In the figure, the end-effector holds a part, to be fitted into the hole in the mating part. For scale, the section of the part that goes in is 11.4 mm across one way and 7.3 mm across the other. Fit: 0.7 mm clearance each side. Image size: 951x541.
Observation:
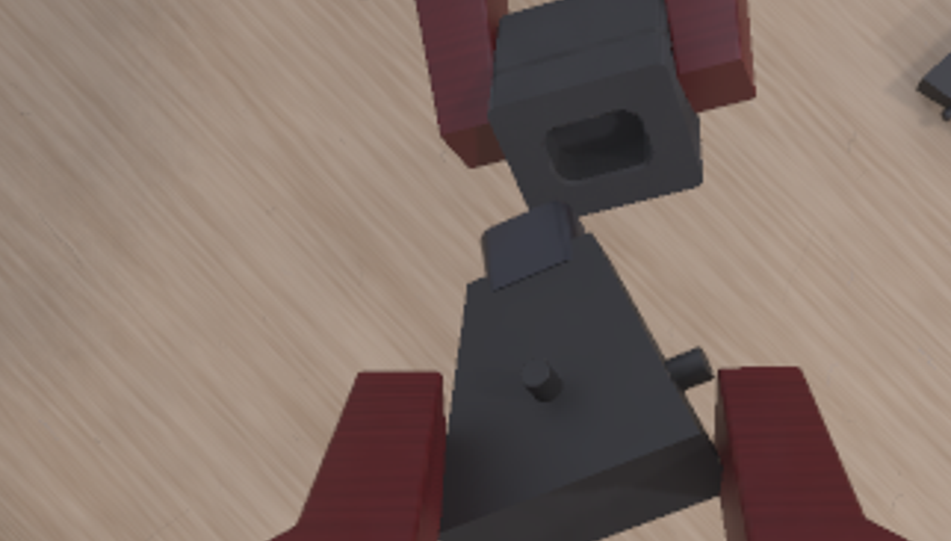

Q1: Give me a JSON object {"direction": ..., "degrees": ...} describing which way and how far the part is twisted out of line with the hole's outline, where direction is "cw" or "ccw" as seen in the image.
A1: {"direction": "ccw", "degrees": 6}

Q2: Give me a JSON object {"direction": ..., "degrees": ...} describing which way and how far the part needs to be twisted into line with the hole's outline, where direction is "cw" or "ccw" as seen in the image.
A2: {"direction": "cw", "degrees": 6}

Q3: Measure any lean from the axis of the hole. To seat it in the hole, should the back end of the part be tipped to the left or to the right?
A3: left

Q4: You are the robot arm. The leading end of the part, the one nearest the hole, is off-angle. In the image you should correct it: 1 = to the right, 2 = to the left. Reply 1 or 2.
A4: 1

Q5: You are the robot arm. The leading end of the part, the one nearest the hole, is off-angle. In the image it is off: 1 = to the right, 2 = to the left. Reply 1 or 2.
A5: 2

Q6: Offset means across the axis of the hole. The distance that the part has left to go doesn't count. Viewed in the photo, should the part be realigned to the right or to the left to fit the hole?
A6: Right

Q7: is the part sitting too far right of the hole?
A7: no

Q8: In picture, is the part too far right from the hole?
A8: No

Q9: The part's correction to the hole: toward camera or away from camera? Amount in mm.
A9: Away from camera, 4 mm.

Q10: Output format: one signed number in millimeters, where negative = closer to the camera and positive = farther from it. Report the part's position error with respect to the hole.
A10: -4

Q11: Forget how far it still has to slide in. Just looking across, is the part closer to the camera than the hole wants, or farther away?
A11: closer

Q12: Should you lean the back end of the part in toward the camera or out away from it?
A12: toward

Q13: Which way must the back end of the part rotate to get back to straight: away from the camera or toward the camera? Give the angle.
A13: Toward the camera, 7°

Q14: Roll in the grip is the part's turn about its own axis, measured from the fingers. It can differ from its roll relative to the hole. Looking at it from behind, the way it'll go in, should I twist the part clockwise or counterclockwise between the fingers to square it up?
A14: clockwise

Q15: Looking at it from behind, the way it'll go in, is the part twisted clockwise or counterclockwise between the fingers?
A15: counterclockwise

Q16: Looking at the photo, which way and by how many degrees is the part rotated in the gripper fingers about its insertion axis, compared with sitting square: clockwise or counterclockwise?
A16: counterclockwise, 23°
